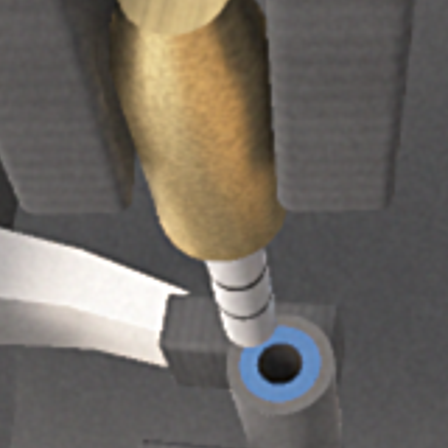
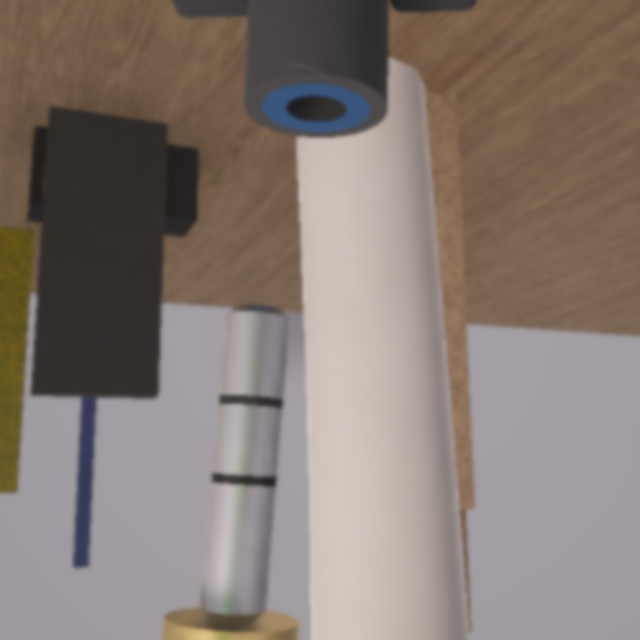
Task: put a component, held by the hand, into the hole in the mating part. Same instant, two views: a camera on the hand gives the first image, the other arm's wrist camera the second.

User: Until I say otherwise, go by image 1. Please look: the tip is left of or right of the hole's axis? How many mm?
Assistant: Left, 2.5 mm
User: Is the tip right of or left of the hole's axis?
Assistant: Left
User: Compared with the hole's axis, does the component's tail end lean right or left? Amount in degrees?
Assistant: Right, 0.6°
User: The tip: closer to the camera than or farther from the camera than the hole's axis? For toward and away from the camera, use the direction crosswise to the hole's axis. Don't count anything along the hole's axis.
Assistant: Closer
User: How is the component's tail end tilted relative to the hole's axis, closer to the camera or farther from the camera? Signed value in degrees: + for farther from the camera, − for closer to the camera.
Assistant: -3.6
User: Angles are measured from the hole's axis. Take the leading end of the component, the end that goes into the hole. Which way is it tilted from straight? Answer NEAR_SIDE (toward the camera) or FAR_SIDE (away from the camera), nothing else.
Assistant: FAR_SIDE
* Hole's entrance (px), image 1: [279, 363]
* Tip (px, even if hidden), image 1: [251, 325]
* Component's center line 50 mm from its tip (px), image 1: [194, 74]
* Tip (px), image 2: [259, 308]
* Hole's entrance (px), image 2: [316, 109]
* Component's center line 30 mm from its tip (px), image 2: [232, 618]
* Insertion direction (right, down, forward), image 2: [0.01, -0.98, 0.21]
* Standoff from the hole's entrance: 22.0 mm
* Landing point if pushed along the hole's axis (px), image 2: [267, 106]
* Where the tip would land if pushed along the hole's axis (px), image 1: [269, 397]
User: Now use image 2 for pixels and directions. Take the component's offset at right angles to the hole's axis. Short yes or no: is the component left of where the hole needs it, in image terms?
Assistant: Yes
